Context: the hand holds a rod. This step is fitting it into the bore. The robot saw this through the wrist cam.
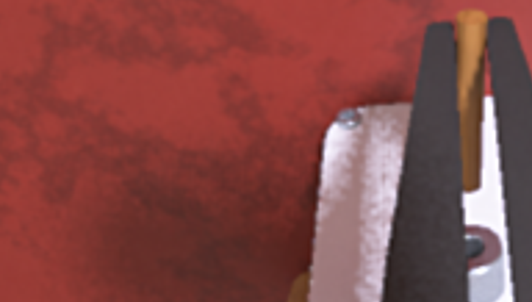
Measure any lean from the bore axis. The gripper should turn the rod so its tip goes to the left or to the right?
So the tip goes to the right.
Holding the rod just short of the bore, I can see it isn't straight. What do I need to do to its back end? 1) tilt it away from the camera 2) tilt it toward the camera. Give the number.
2
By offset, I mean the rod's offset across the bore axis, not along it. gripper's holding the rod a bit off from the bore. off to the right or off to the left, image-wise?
to the right
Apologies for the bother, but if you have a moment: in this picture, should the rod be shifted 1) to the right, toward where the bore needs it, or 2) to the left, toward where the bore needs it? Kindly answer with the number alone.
2
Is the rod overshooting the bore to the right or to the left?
right
